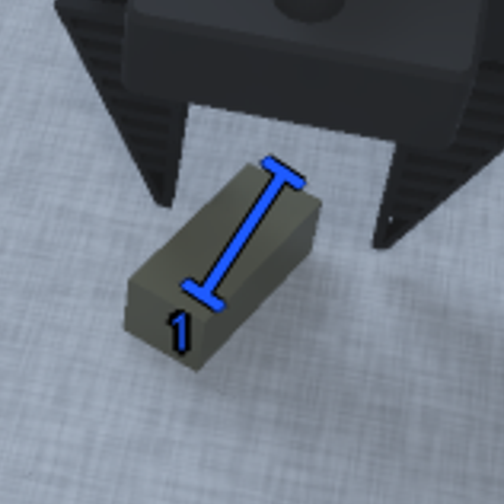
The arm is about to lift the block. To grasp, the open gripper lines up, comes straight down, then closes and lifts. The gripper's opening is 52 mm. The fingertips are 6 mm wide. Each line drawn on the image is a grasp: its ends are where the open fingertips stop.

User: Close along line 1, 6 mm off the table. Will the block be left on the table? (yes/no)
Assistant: yes
